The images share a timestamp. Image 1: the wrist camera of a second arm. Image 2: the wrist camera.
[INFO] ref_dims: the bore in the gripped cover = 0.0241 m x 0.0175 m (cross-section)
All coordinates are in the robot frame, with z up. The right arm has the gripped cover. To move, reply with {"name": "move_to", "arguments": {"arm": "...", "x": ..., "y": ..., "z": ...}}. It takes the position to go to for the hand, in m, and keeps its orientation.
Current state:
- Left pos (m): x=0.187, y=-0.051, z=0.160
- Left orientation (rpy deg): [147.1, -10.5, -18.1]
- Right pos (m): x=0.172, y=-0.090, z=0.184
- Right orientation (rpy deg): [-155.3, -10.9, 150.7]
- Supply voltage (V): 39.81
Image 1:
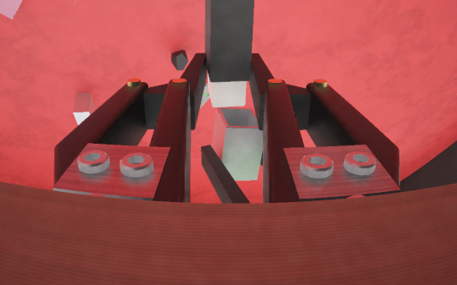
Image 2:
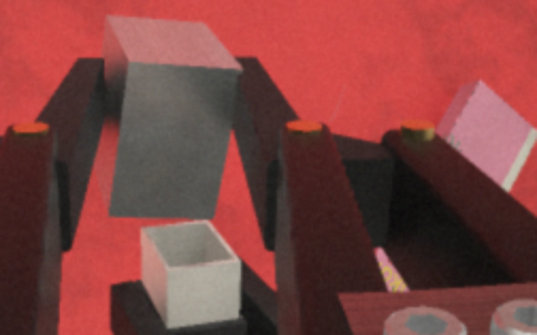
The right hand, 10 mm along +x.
{"name": "move_to", "arguments": {"arm": "right", "x": 0.182, "y": -0.090, "z": 0.184}}
